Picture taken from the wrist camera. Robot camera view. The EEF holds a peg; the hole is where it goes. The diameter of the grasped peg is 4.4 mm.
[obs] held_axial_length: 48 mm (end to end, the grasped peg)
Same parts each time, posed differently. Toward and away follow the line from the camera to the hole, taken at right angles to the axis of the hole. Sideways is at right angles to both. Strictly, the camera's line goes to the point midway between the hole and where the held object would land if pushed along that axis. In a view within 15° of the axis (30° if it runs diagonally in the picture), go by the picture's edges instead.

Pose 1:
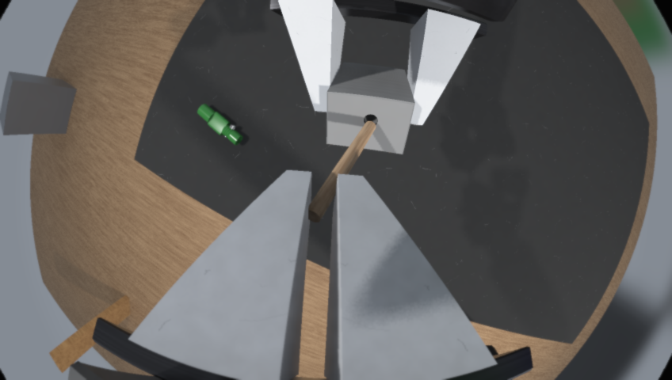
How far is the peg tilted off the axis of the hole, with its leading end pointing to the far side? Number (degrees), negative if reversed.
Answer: 1
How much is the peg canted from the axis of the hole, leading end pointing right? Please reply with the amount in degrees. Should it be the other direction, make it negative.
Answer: 14
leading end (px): (370, 125)
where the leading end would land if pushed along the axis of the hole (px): (370, 123)
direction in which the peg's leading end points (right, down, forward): [0.41, -0.66, 0.63]
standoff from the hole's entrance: 2 mm

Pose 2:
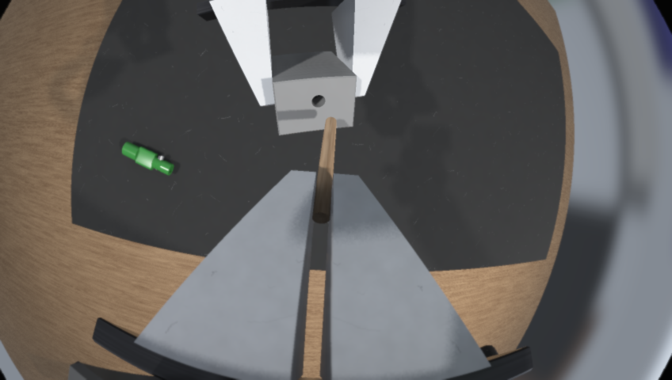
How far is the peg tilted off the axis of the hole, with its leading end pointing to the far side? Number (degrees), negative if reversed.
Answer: 8
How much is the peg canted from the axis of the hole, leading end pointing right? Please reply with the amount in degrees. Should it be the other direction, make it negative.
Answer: 14
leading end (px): (331, 121)
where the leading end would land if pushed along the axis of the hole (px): (326, 113)
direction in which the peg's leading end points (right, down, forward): [0.05, -0.72, 0.69]
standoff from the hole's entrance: 8 mm

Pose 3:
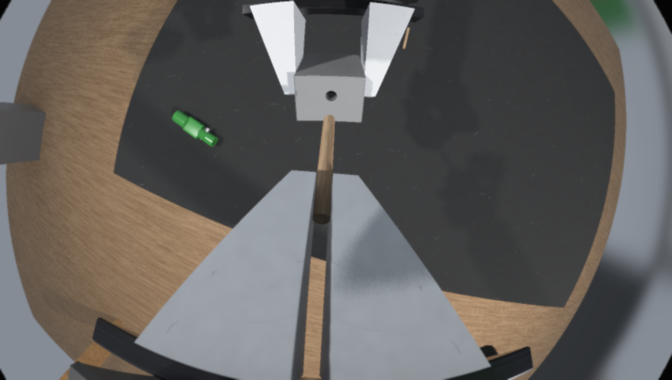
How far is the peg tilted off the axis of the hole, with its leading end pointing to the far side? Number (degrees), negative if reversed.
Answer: 0
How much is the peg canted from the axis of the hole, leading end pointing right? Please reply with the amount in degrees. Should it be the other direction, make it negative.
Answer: 0
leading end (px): (329, 119)
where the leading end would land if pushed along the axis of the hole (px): (331, 96)
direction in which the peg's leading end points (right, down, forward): [0.03, -0.74, 0.67]
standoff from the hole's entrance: 23 mm

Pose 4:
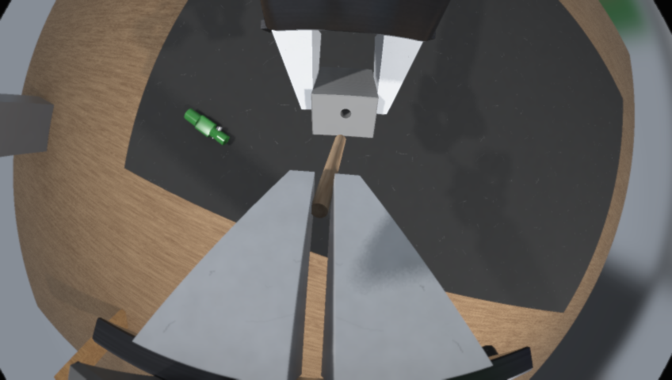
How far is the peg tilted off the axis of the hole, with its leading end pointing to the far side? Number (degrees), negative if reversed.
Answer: 15
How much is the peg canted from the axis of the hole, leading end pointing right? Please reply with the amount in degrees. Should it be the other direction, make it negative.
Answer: 4
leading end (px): (340, 139)
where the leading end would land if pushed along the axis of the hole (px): (342, 109)
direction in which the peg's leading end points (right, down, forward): [0.14, -0.55, 0.82]
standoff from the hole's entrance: 27 mm

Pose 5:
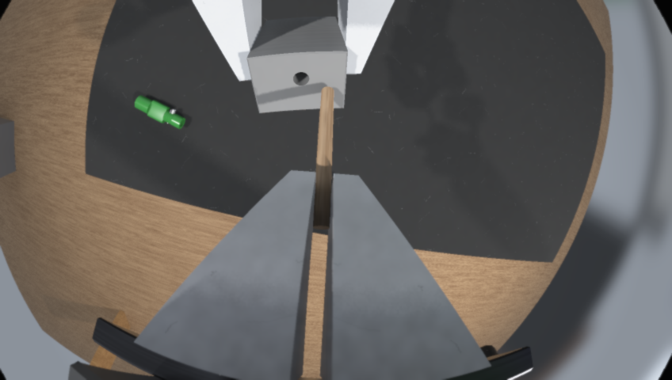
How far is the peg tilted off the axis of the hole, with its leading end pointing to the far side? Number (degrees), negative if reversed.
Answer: -10
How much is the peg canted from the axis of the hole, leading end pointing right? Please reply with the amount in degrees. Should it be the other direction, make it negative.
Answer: 6
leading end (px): (327, 91)
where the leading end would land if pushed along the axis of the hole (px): (327, 87)
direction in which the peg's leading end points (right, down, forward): [0.02, -0.93, 0.36]
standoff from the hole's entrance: 2 mm

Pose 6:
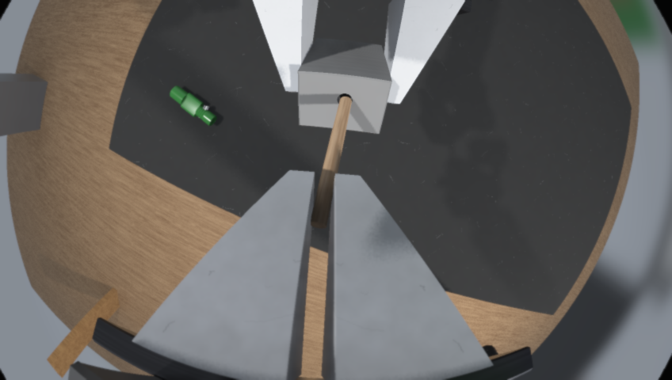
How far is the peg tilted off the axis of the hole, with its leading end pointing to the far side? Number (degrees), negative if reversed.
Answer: -9
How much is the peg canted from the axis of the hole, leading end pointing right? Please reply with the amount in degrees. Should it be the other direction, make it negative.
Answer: 5
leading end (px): (345, 101)
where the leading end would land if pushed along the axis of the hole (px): (345, 99)
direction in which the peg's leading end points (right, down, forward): [0.18, -0.87, 0.46]
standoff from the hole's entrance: 1 mm

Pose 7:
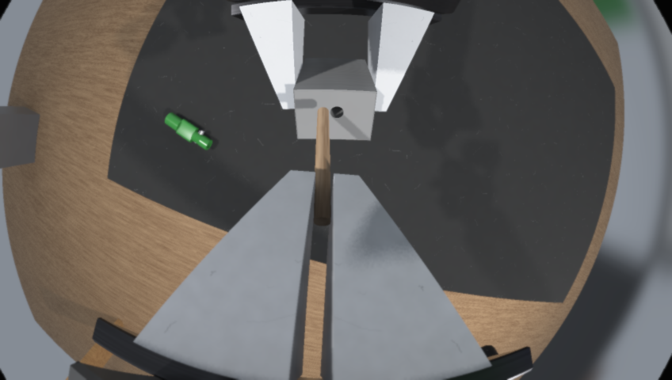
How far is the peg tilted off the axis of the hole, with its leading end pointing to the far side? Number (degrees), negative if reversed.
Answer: -4
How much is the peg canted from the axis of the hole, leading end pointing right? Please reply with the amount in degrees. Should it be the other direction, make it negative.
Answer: -2
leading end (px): (323, 111)
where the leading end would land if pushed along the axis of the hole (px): (323, 104)
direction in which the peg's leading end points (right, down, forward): [-0.02, -0.80, 0.60]
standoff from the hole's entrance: 6 mm

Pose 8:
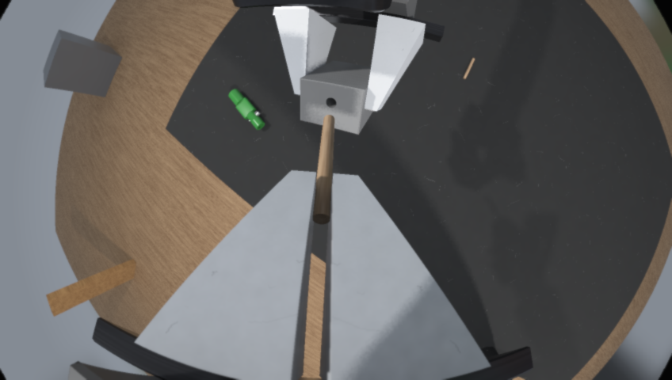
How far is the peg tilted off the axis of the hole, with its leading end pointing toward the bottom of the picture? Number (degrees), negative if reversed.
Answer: -3
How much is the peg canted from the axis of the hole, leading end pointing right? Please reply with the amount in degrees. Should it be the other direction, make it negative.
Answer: -20
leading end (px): (329, 119)
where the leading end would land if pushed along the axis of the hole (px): (348, 99)
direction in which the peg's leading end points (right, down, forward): [0.03, -0.74, 0.67]
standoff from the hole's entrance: 24 mm
